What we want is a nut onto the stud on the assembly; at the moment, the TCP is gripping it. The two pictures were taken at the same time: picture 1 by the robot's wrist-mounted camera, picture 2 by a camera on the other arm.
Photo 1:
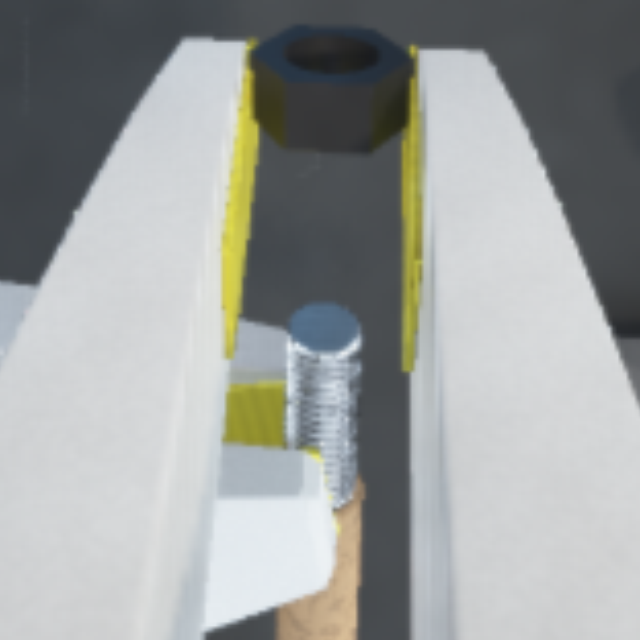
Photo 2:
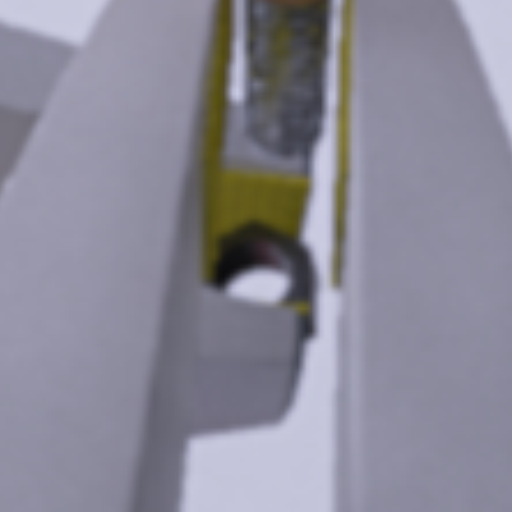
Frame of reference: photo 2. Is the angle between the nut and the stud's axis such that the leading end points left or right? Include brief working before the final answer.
Leading end at (249, 276)
10 mm back along its center line: (265, 321)
If it were straight, that would be at (248, 321)
The difference has a component of 17.3 px right
At about 9.04 px/mm, that's 17.3 / 9.04 = 1.9 mm
Its back end leans asin(1.9 / 10) = 11° that way, so its leading end points left
Answer: left
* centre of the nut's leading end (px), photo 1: (329, 122)
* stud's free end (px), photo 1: (324, 327)
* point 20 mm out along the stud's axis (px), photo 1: (328, 174)
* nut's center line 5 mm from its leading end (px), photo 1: (330, 72)
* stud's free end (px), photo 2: (283, 126)
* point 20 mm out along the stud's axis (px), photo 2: (279, 237)
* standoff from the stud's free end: 28.5 mm
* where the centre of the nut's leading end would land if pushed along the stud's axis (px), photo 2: (250, 124)
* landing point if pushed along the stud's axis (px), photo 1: (323, 350)

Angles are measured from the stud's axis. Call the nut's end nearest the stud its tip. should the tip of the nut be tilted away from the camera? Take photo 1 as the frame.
yes

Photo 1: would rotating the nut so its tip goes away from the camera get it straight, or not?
yes

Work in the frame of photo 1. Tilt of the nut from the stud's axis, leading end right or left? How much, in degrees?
0°
